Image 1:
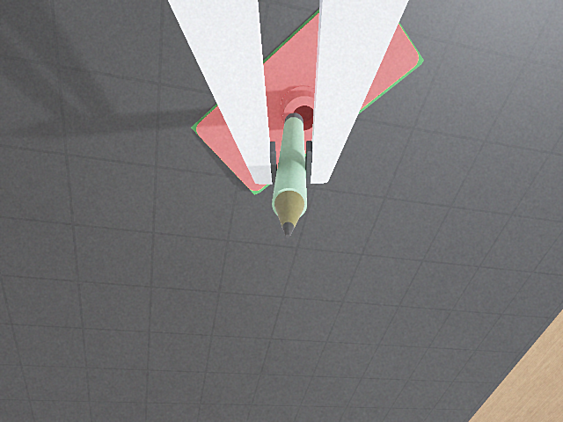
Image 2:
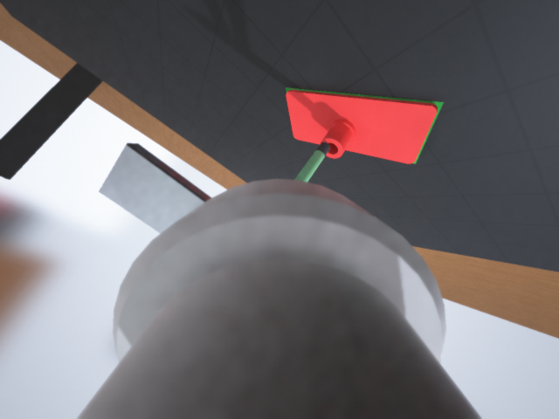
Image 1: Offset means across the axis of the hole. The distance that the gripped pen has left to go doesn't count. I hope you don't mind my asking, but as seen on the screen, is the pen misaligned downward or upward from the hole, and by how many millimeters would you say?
Downward, 2 mm

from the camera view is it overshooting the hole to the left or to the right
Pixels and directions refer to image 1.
to the left

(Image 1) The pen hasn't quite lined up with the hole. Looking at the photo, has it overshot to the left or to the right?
It has overshot to the left.
